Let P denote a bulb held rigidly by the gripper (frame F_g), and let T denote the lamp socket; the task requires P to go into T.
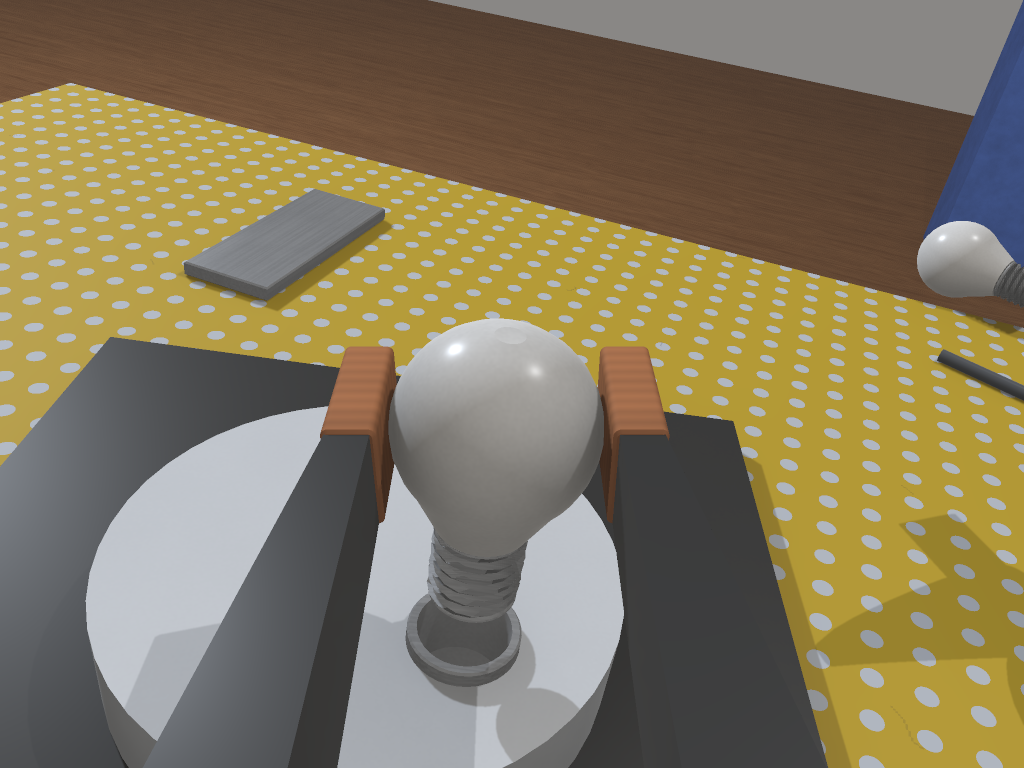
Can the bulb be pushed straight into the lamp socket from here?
Yes. It's lined up and straight, so guide it straight in.
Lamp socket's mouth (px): (464, 626)
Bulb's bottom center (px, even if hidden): (472, 589)
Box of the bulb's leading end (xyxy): [430, 558, 513, 622]
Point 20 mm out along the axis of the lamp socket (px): (475, 551)
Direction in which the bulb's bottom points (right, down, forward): [-0.13, 0.82, 0.55]
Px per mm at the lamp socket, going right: 5.3

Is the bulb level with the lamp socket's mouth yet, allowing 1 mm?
No
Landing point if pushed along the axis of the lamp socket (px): (466, 626)
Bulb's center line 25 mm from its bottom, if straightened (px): (487, 486)
